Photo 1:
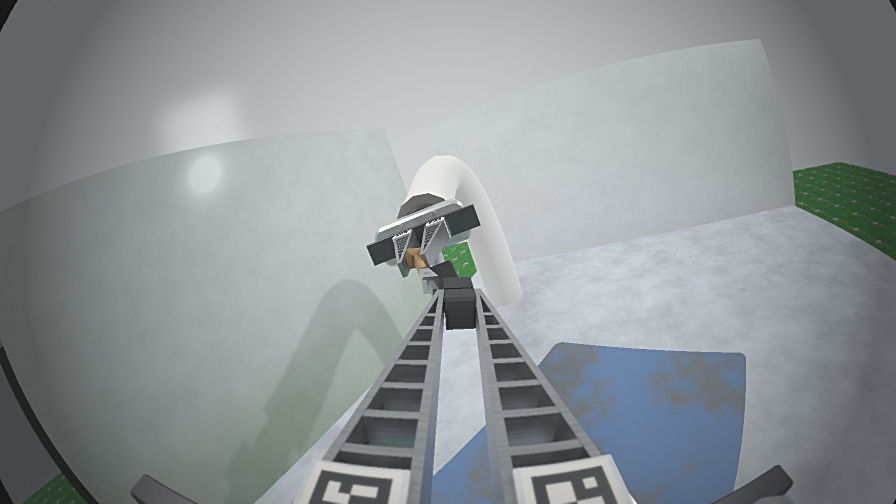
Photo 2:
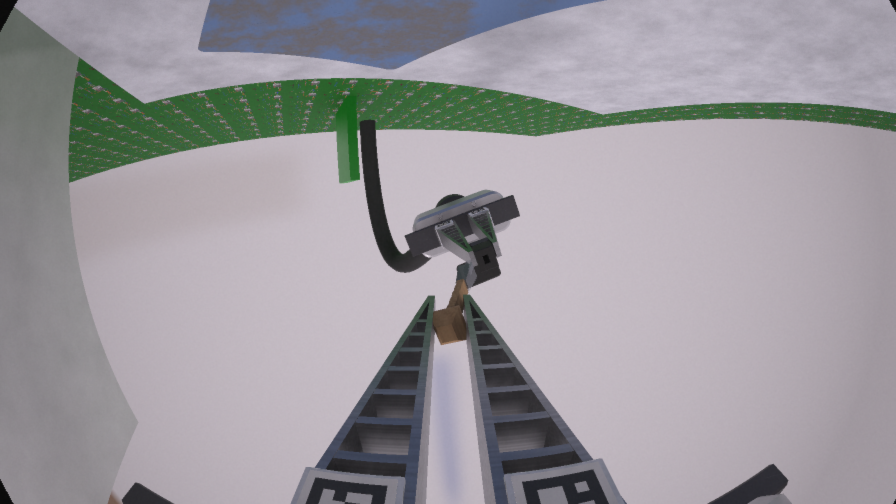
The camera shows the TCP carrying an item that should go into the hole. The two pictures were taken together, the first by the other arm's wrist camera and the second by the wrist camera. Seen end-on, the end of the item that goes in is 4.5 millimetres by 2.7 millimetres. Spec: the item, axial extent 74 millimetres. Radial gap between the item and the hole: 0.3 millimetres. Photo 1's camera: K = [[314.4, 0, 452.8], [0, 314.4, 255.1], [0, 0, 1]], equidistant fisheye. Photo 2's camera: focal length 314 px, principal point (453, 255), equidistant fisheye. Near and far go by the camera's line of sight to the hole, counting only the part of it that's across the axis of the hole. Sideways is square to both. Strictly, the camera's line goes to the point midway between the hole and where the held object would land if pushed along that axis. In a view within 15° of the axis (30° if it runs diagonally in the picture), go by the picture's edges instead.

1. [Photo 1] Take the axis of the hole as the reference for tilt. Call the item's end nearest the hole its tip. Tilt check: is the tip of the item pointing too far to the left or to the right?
right

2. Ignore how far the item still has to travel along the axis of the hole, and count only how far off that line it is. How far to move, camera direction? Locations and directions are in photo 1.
1.6 mm toward the camera.

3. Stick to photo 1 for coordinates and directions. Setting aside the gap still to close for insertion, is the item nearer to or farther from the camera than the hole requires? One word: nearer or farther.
farther

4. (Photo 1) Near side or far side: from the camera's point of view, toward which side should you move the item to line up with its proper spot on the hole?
Near side

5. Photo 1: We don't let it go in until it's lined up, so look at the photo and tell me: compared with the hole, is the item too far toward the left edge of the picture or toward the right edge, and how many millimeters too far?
Toward the left edge, 9.8 mm

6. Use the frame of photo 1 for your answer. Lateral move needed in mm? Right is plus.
9.8 mm

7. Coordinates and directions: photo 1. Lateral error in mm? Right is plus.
-9.8 mm
